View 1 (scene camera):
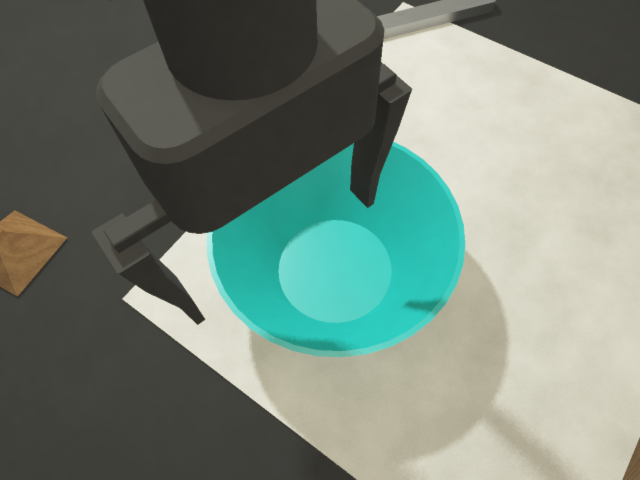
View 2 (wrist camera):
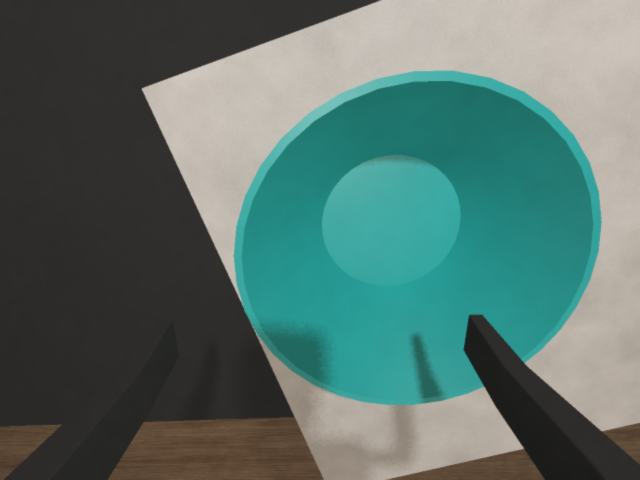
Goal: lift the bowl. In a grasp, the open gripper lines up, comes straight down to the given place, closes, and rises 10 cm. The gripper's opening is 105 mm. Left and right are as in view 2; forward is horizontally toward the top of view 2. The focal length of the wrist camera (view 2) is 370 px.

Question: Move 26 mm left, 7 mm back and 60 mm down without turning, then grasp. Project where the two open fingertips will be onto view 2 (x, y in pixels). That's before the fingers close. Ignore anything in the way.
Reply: [167, 277] and [370, 273]

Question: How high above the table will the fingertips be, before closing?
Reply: 37 mm

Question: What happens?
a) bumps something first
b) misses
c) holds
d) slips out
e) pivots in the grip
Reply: e
